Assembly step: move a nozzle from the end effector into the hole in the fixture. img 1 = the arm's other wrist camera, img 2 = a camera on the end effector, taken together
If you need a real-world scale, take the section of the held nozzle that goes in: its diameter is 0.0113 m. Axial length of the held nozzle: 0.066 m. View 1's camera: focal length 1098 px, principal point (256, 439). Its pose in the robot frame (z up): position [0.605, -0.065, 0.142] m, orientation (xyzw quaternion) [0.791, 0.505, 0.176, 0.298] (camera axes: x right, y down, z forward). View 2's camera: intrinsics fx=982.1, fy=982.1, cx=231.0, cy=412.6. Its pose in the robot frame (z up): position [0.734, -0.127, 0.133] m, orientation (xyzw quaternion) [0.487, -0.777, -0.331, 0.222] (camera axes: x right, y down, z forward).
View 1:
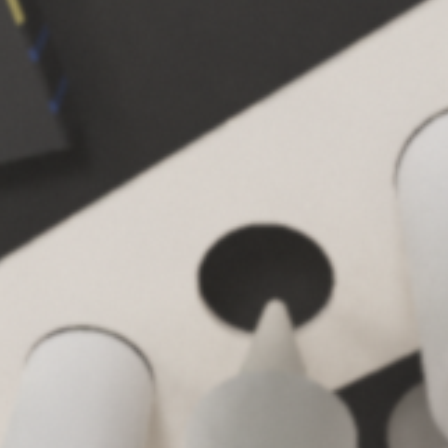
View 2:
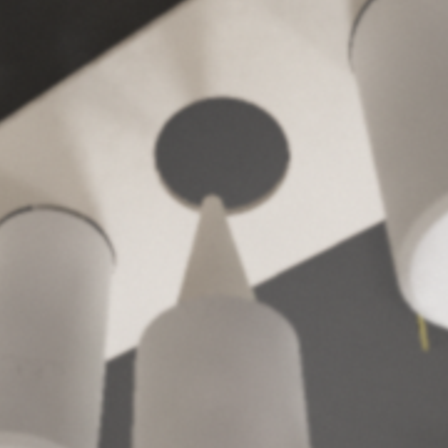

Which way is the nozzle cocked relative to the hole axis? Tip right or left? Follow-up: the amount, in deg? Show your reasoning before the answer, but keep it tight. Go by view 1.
Tip at (275, 309)
20 mm back along its center line: (271, 408)
If it were straight, that would be at (274, 416)
The difference has a component of 2.6 px left
At about 9.54 px/mm, that's 2.6 / 9.54 = 0.3 mm
Its rear end leans asin(0.3 / 20) = 1° that way, so its tip points right
Answer: right, 1°
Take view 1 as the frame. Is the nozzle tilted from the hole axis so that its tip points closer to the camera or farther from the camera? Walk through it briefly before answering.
Tip at (275, 309)
20 mm back along its center line: (271, 408)
If it were straight, that would be at (274, 416)
The difference has a component of 7.8 px closer to the camera
At about 7.45 px/mm, that's 7.8 / 7.45 = 1.0 mm
Its rear end leans asin(1.0 / 20) = 3° that way, so its tip points farther from the camera
Answer: farther
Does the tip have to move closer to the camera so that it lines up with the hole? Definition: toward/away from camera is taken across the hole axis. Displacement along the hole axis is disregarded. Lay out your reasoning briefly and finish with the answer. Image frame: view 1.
View 1: tip at (275, 309), hole at (265, 284)
View 2: tip at (212, 203), hole at (221, 159)
Let g be the gap along the axis, d the offset away from view 1's camera, and s the offset to the right in view 1
s ≈ 1.3 mm
In view 1 it looks 2.9 mm out along the axis: 0.54 g + 0.84 d - 0.01 s = 2.9
In view 2 it looks 5.2 mm out along the axis: 0.54 g - 0.84 d - 0.02 s = 5.2
Solving: g = 7.5 mm, d = -1.4 mm
Answer: no
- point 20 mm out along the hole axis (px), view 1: (262, 383)
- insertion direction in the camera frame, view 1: [0.02, -0.65, 0.76]
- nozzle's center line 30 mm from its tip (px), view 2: (218, 385)
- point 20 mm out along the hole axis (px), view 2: (224, 257)
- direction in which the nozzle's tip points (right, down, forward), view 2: [-0.04, -0.76, 0.64]
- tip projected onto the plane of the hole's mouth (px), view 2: (211, 168)
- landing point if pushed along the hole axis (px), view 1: (276, 275)
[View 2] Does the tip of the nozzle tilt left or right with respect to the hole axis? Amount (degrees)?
left, 1°
